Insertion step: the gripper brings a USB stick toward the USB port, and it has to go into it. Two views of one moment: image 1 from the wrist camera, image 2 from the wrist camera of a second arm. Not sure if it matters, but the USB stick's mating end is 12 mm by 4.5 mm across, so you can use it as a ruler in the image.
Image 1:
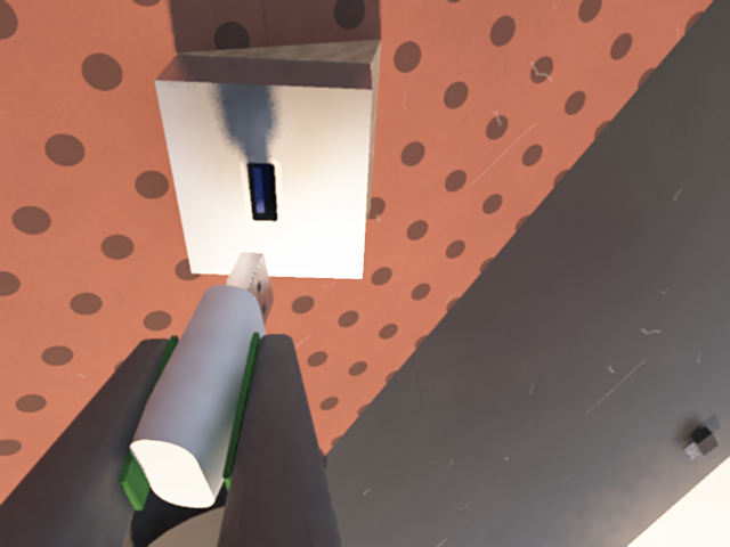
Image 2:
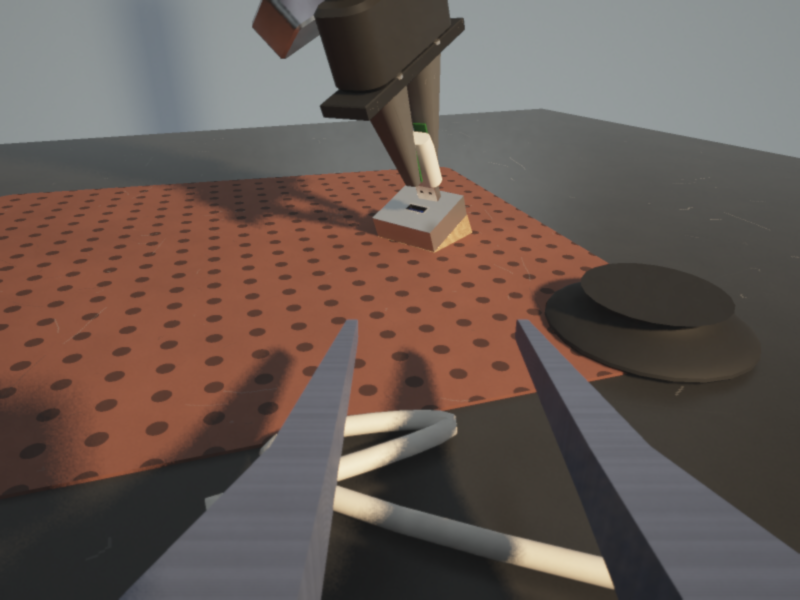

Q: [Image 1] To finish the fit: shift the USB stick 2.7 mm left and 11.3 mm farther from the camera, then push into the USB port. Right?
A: Not yet. That move goes the wrong way. Tilt the USB stick's tail end 7° right and 5° closer to the camera, pivoting on its tip. Twist it 5° clockwise, as seen from its tail end. Shift the USB stick 2.7 mm left and 11.3 mm closer to the camera. Then push it straight in.
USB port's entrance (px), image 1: (263, 193)
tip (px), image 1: (258, 276)
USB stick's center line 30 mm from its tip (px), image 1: (200, 412)
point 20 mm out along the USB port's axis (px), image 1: (246, 257)
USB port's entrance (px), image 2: (416, 208)
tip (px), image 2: (429, 197)
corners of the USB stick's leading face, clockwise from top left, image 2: (422, 192), (441, 196), (437, 202), (418, 198)
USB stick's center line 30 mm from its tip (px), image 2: (417, 153)
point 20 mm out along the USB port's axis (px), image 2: (409, 178)
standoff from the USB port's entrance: 10.4 mm
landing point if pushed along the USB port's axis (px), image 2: (433, 212)
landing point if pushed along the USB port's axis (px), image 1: (265, 243)

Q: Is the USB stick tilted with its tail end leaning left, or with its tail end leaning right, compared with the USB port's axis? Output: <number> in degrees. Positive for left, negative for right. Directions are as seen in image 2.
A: 3

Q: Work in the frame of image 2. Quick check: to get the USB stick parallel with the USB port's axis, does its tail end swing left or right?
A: right
